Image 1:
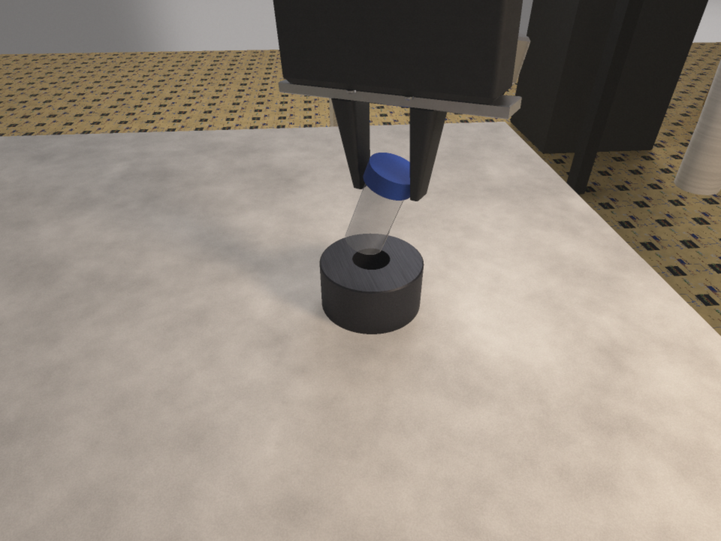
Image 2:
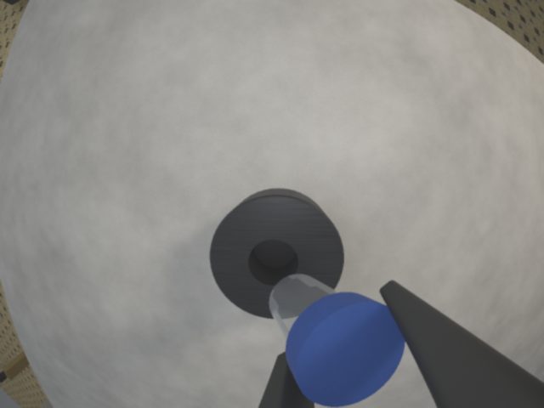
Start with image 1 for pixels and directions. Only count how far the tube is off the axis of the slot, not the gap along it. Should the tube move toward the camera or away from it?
away
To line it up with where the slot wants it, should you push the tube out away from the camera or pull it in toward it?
Push out
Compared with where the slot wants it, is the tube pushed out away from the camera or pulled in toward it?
Pulled in
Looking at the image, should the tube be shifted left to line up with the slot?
No
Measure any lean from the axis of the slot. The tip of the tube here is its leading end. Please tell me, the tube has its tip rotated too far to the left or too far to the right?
Too far to the left.
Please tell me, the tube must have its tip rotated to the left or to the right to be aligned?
To the right.
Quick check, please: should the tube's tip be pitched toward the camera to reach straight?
Yes
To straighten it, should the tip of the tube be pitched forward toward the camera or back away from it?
The tip should be pitched forward toward the camera.
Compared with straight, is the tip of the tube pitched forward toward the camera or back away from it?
The tip is pitched back away from the camera.
